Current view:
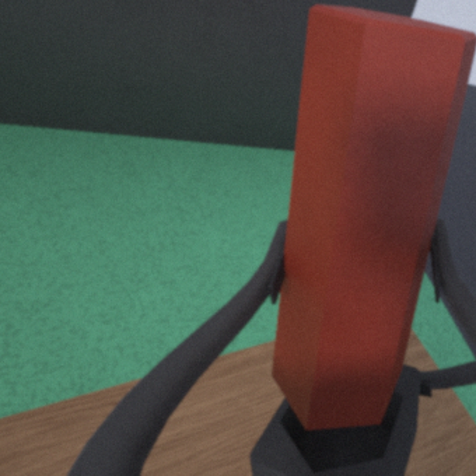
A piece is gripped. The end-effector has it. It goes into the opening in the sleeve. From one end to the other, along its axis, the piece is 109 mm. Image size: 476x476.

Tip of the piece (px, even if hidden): (338, 375)
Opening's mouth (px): (343, 409)
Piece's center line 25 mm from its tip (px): (349, 311)
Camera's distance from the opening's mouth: 16.9 cm
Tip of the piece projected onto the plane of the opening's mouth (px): (340, 415)
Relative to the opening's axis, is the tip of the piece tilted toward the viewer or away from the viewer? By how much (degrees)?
0.9° toward
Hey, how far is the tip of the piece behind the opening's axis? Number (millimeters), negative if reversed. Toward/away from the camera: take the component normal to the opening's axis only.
-2.0
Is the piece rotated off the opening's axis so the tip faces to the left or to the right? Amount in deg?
8.9° left
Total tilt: 8.9°
